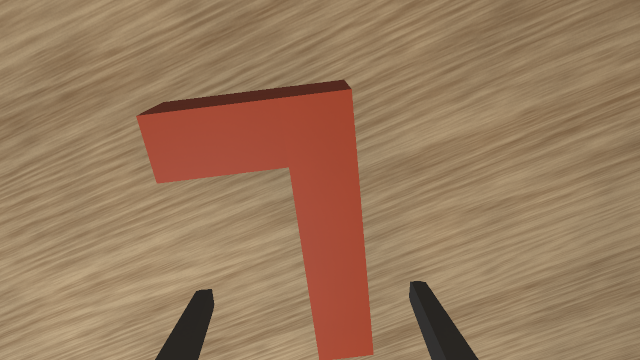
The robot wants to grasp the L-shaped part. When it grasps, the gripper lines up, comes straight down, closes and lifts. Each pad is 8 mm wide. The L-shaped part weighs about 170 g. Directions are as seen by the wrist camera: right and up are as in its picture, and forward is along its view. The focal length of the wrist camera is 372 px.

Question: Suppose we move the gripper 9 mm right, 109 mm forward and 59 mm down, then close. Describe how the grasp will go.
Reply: The fingers miss it, and close on air.

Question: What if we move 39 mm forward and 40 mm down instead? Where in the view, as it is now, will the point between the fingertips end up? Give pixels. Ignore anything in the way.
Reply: (314, 358)

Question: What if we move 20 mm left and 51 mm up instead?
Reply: (251, 136)

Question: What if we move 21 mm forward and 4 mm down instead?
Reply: (313, 285)

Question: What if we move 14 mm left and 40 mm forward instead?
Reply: (281, 264)

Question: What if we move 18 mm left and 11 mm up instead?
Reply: (257, 258)

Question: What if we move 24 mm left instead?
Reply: (240, 292)

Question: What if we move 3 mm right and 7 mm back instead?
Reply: (322, 299)
